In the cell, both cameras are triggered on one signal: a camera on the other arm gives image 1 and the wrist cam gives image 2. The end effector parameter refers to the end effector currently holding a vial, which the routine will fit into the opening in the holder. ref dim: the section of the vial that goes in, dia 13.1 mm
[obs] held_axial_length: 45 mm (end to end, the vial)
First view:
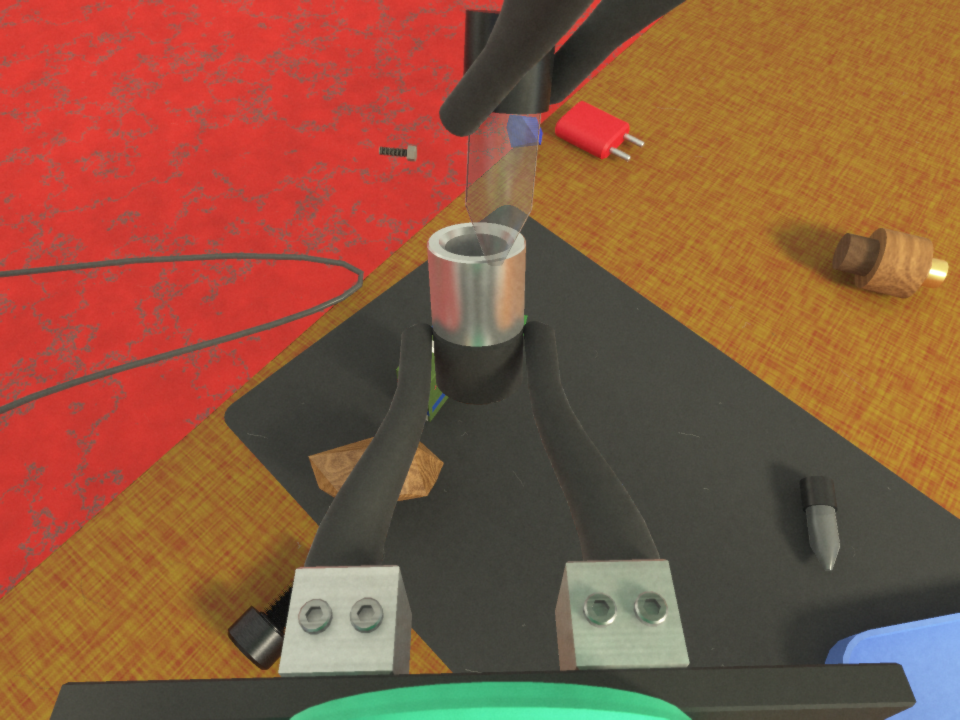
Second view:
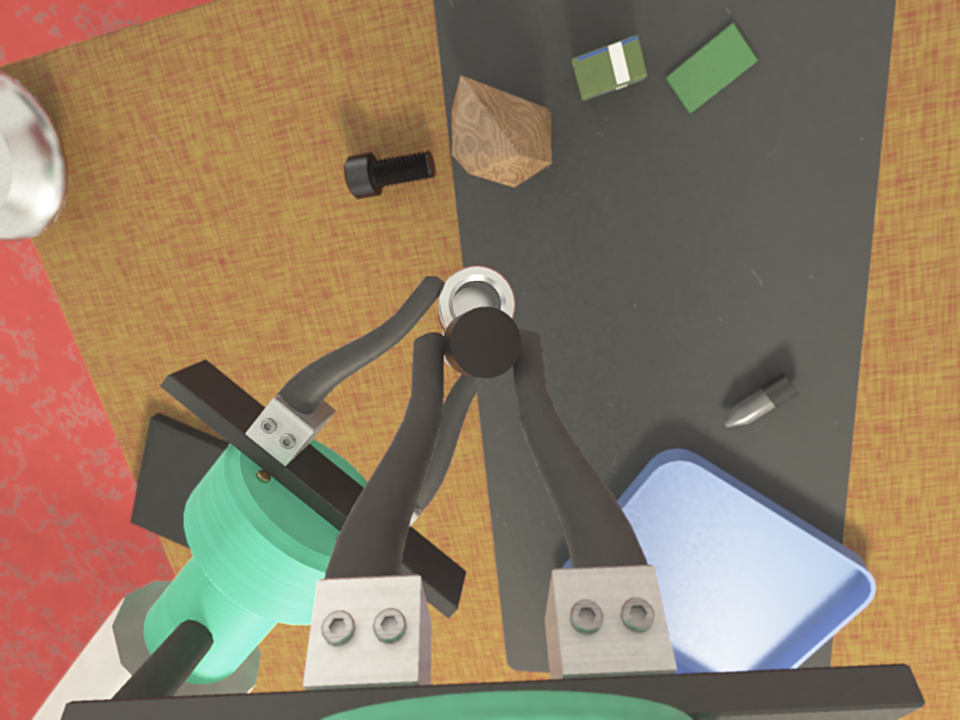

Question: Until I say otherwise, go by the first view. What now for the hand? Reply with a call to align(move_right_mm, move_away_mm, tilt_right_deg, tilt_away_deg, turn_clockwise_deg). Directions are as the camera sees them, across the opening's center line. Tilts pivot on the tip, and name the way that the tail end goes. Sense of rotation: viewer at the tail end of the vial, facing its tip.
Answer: align(-3.8, 13.2, -4, -4, 0)
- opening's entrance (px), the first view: [476, 240]
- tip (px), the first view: [494, 263]
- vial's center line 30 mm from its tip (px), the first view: [505, 107]
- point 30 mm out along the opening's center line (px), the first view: [473, 97]
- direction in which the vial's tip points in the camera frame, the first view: [-0.06, 0.86, 0.50]
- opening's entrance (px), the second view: [477, 303]
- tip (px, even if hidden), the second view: [457, 346]
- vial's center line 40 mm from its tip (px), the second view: [482, 343]
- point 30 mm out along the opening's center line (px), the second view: [486, 293]
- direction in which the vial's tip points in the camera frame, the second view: [-0.18, 0.00, 0.98]
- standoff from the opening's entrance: 0.7 mm
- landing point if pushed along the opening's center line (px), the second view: [457, 346]
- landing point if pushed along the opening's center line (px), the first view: [494, 266]
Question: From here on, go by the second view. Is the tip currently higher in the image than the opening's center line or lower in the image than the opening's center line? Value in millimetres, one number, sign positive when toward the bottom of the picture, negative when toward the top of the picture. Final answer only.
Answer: +12.4
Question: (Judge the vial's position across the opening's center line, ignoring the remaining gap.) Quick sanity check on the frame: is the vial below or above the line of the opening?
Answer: Below
